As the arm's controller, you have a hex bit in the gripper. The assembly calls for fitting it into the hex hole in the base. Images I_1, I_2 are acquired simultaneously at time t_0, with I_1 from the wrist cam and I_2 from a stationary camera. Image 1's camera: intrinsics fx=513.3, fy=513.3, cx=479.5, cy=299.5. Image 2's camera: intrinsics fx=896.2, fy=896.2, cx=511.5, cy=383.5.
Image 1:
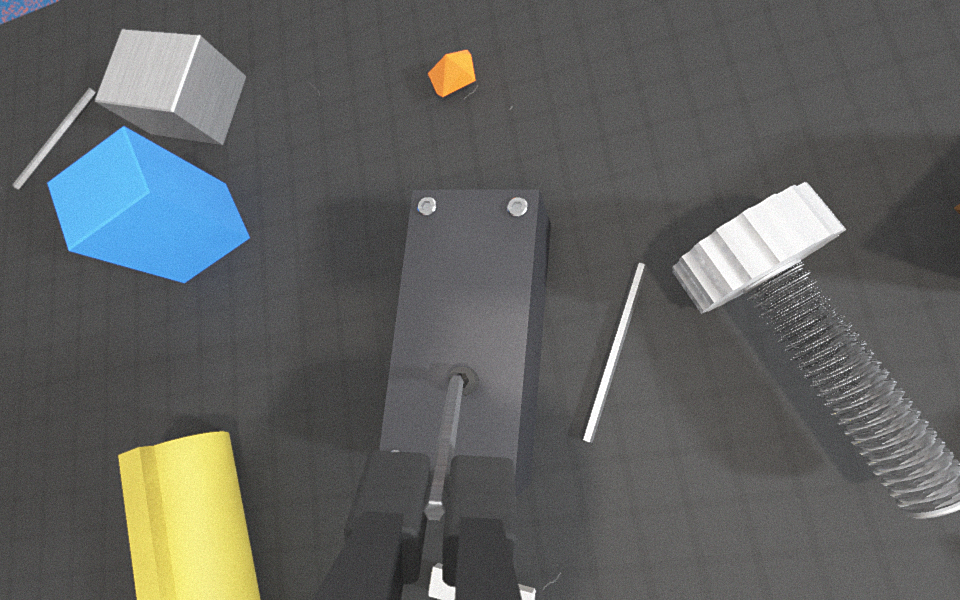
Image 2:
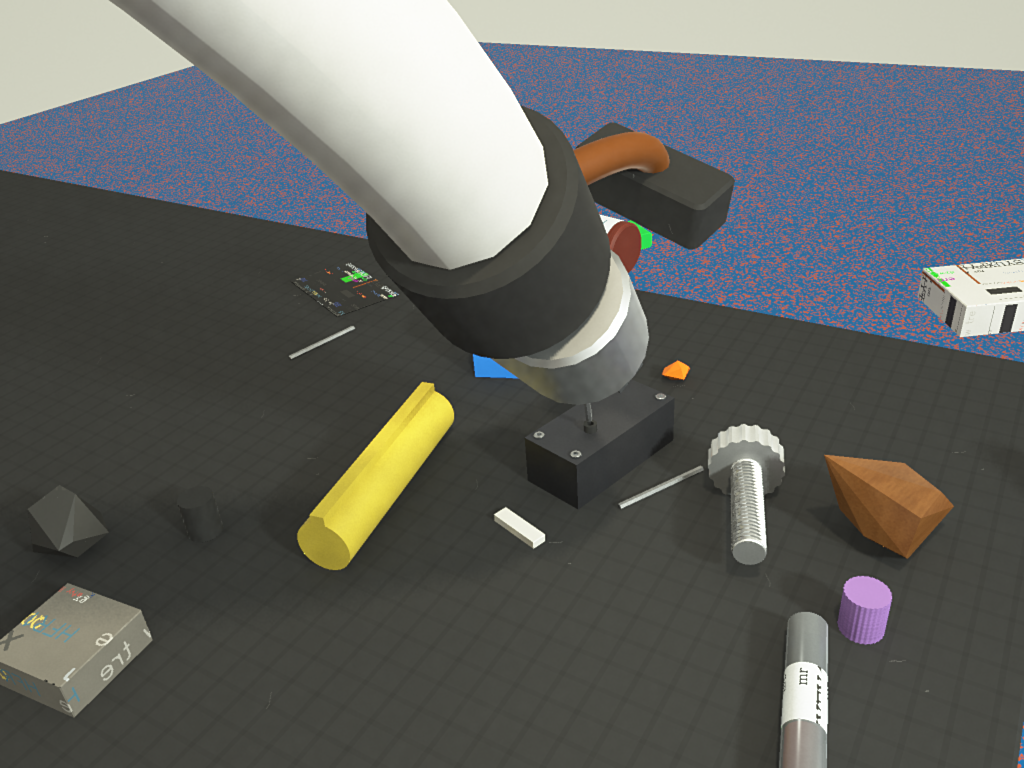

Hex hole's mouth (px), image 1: [461, 380]
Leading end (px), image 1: [456, 380]
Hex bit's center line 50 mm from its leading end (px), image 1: [438, 488]
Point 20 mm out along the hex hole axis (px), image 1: [435, 376]
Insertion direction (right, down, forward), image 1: [0.24, 0.19, 0.95]
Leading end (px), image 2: [589, 419]
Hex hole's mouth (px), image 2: [590, 423]
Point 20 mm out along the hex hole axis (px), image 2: [589, 391]
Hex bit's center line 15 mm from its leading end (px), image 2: [587, 404]
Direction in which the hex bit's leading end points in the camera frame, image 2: [0.13, 0.54, 0.83]
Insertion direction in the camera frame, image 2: [0.07, 0.85, 0.53]
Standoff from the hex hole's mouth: 2.5 mm
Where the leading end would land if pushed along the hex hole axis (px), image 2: [589, 423]
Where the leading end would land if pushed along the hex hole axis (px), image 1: [459, 381]

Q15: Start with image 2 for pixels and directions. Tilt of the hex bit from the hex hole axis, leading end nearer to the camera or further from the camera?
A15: Further

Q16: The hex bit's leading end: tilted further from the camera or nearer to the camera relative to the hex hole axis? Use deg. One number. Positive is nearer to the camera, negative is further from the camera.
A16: -25.3

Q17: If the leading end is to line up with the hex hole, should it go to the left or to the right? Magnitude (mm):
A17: Right, 0.5 mm
